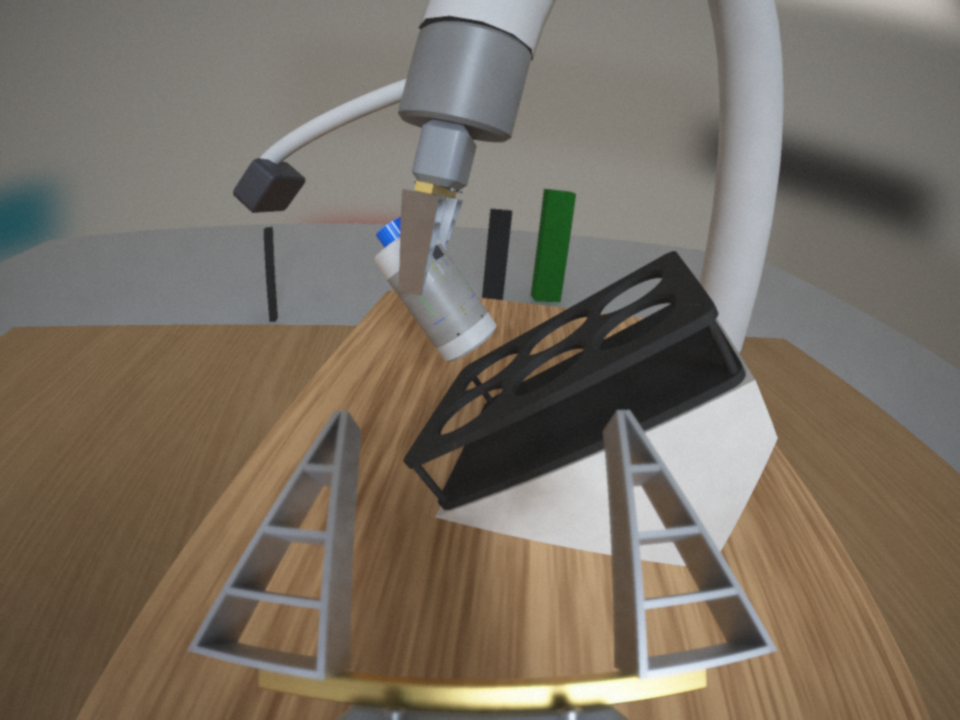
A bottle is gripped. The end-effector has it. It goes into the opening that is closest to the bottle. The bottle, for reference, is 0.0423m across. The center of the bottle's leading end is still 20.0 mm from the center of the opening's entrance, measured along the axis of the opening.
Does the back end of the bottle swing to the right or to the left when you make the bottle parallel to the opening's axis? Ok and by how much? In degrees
0 degrees
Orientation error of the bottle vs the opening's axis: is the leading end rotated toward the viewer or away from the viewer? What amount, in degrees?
0 degrees
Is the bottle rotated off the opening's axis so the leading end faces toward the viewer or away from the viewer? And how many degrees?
0 degrees
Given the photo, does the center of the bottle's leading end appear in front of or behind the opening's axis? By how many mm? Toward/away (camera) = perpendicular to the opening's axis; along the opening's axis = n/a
Unclear from this view: probably between 8.0 mm in front and 5.0 mm behind. I'd look again from closer, or from another side.
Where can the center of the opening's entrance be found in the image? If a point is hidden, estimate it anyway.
(488, 367)
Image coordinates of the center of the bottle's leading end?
(471, 344)
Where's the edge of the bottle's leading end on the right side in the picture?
(495, 328)
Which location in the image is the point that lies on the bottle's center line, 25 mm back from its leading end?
(450, 313)
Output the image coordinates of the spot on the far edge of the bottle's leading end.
(468, 340)
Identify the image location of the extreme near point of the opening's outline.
(493, 375)
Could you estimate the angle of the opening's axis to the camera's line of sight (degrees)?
76 degrees
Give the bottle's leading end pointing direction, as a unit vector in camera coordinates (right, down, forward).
[0.56, 0.80, 0.21]
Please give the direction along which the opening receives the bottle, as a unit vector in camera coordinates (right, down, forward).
[0.56, 0.80, 0.21]
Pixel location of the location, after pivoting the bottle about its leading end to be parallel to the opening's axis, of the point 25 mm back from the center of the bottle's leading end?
(450, 313)
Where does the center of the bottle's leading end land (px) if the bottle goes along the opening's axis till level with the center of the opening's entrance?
(488, 368)
